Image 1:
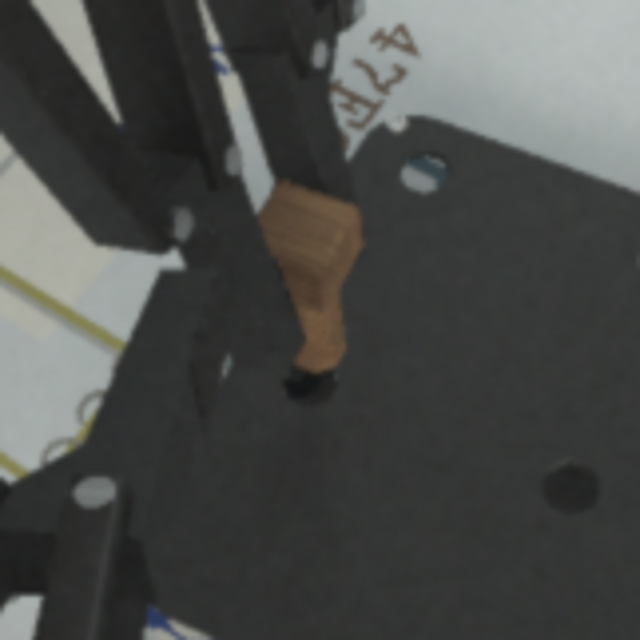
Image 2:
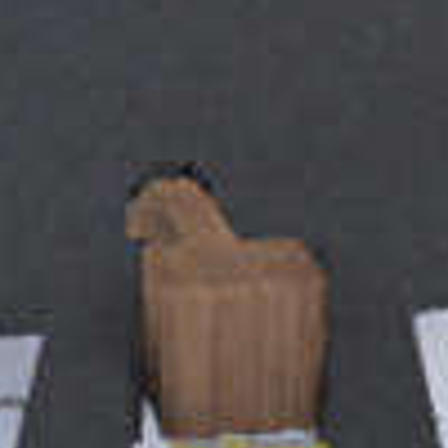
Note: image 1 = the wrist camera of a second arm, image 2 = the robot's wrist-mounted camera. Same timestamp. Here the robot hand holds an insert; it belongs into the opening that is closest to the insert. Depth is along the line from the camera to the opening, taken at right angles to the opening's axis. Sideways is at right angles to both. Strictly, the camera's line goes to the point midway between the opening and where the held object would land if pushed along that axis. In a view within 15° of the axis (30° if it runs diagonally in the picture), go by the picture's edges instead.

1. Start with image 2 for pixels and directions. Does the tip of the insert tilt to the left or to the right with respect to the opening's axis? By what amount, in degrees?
Right, 1°
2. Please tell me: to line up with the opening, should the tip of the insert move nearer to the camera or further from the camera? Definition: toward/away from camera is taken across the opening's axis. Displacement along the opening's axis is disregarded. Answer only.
Further
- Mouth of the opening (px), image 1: [309, 381]
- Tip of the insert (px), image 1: [317, 348]
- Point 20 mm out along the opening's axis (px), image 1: [300, 335]
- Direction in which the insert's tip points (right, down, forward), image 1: [-0.04, 0.55, 0.83]
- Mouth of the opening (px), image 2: [174, 204]
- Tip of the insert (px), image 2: [170, 221]
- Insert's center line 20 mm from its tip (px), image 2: [200, 278]
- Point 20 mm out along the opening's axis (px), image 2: [205, 255]
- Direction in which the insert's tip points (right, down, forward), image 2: [-0.19, -0.28, 0.94]
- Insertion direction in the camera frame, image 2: [-0.21, -0.28, 0.94]
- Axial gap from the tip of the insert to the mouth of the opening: 11.3 mm
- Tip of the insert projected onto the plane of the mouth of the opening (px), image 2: [154, 194]
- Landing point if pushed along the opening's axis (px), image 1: [321, 373]
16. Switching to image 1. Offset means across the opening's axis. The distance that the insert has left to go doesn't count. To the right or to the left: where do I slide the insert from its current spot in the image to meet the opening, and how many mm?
To the left, 2.7 mm
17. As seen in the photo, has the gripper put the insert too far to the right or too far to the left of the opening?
It has put it too far to the right.
